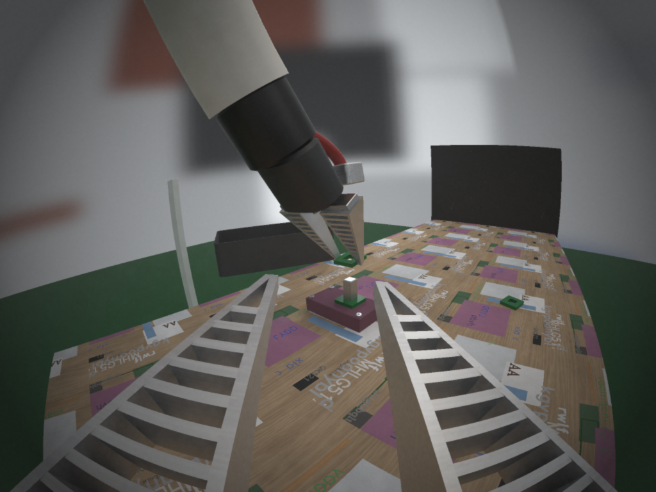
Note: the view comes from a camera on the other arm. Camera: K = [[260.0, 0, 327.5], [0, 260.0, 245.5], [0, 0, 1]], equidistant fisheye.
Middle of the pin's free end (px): (350, 279)
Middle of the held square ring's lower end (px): (350, 261)
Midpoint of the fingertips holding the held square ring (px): (350, 261)
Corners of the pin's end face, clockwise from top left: (344, 279), (349, 277), (355, 278), (350, 281)
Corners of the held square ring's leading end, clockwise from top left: (333, 264), (348, 254), (367, 258), (352, 268)
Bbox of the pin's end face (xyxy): [344, 277, 355, 281]
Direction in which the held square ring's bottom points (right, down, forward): [0.17, 0.93, 0.33]
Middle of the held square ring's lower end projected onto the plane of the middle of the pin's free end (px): (350, 279)
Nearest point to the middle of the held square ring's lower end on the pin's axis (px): (349, 261)
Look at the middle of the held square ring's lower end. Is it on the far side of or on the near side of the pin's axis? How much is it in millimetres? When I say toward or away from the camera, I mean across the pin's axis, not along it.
Hard to tell from this view: somewhere between 10.0 mm to the near side and 4.0 mm to the far side. A closer look or another angle would help.
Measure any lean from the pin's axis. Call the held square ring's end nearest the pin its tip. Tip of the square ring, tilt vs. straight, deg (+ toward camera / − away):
-5°
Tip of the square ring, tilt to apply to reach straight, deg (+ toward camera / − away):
5°
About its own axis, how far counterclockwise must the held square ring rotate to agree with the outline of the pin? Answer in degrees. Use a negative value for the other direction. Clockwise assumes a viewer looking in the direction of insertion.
0
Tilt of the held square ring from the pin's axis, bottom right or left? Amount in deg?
7 degrees right
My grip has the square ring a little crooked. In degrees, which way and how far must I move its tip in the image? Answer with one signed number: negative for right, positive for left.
7°
